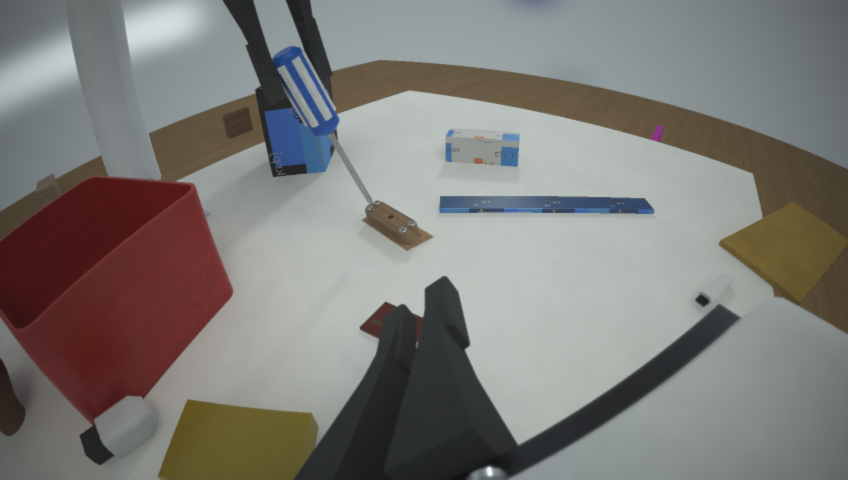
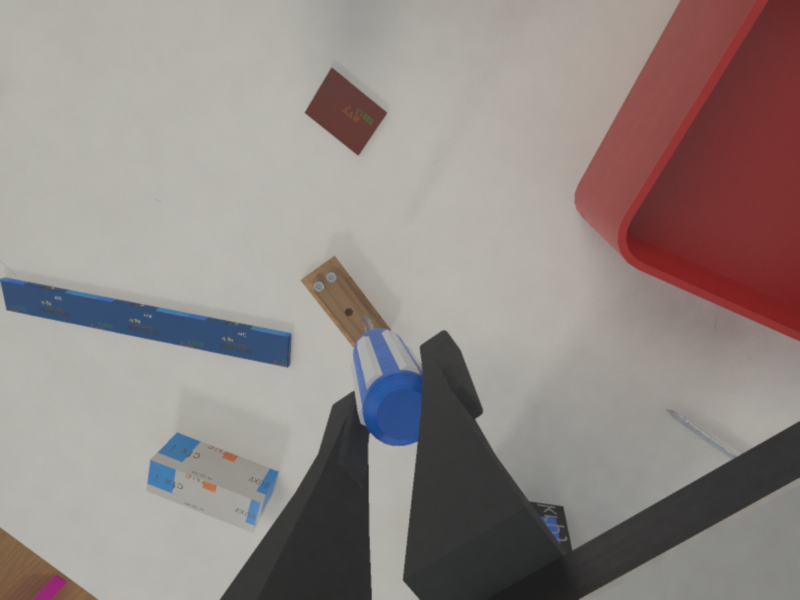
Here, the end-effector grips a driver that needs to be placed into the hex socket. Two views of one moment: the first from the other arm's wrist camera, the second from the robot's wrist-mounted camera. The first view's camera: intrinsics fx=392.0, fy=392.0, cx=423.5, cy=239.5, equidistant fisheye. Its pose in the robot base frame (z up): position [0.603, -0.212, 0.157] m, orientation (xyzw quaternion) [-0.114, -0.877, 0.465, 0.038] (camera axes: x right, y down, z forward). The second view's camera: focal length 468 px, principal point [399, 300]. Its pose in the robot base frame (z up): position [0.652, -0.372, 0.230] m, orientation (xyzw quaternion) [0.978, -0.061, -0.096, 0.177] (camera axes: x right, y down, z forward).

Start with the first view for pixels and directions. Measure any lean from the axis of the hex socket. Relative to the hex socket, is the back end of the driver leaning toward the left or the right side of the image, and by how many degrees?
Toward the left side, 9.0 degrees

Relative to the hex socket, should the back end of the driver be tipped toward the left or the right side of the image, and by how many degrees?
Toward the right side, 9.0 degrees

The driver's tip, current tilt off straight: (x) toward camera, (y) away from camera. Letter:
y

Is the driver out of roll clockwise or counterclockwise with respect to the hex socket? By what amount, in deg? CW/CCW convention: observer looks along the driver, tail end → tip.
Unclear from this view: probably between 11.0° clockwise and 20.0° counterclockwise. A closer look or another angle would help.
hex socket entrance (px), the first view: [390, 216]
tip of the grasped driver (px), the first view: [370, 201]
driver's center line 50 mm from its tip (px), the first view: [337, 146]
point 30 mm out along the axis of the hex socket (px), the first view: [379, 183]
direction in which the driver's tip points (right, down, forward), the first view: [0.32, 0.62, 0.71]
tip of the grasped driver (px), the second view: [365, 318]
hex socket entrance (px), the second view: [349, 312]
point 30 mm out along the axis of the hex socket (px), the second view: [342, 329]
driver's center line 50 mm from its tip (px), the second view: [375, 343]
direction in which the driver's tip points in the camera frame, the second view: [-0.14, -0.15, 0.98]
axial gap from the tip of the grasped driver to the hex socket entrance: 18.3 mm
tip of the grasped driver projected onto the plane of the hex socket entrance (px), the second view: [367, 308]
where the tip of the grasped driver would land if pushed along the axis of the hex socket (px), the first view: [377, 221]

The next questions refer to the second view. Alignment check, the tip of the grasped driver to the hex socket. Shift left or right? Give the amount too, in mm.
left, 8.8 mm
